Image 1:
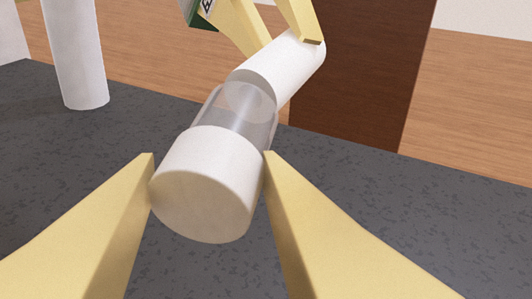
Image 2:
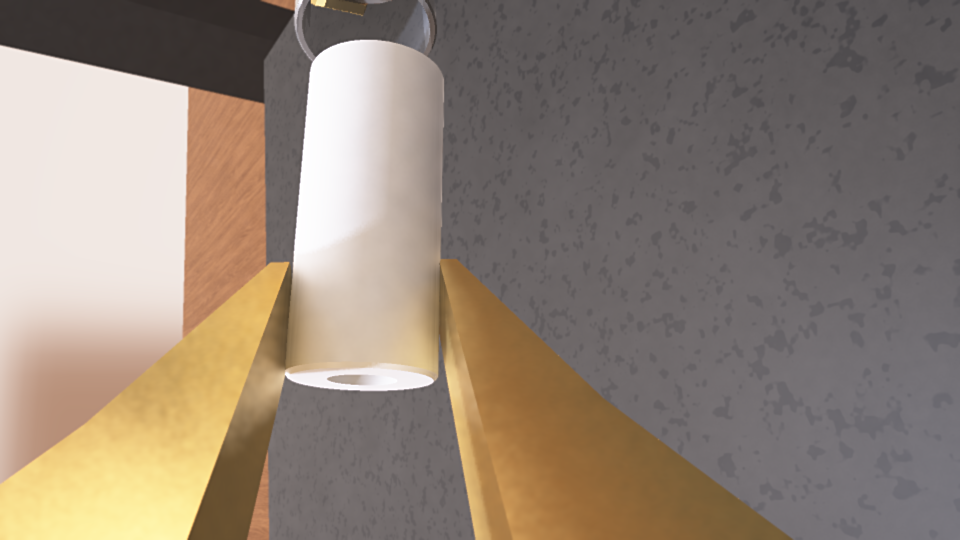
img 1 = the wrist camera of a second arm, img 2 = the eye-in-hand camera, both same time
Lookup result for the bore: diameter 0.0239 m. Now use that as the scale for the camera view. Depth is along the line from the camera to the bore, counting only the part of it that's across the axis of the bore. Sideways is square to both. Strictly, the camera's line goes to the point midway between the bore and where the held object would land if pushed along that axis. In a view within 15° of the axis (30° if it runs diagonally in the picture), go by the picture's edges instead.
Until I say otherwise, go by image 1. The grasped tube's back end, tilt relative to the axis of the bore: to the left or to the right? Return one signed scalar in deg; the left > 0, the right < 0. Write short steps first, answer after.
Leading end at [249, 97]
50 mm back along its center line: [300, 51]
If it were straight, that would be at [275, 42]
The difference has a component of 26.2 px to the right
At about 2.07 px/mm, that's 26.2 / 2.07 = 12.7 mm
Its back end leans asin(12.7 / 50) = 15° that way, so its leading end points to the left
Answer: -15

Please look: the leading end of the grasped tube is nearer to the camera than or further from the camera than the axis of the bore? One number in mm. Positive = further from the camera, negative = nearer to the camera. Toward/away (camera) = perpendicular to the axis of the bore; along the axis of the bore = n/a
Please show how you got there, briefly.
Image 1: leading end at [249, 97], bore at [242, 112]
Image 2: leading end at [378, 81], bore at [366, 31]
Let g be the gap along the axis, d the offset away from image 1's camera, and s the offset to the right in image 1
s ≈ 0.0 mm
In image 1 it looks 6.7 mm out along the axis: 0.62 g - 0.78 d = 6.7
In image 2 it looks 1.9 mm across the axis (right is positive): 1.0 d - 0.05 s = 1.9
Solving: g = 13.2 mm, d = 1.9 mm
Answer: 1.9

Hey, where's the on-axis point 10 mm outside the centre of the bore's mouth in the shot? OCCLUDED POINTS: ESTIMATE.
[249, 97]

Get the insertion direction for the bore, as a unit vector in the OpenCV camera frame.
[-0.22, 0.64, -0.74]

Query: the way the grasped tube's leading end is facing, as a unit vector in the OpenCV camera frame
[-0.46, 0.54, -0.71]

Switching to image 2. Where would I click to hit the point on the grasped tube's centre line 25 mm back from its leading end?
[371, 209]

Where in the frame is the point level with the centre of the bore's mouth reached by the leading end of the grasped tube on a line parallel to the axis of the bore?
[377, 32]

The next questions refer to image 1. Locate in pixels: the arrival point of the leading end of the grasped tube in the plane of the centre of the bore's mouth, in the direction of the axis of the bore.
[240, 116]
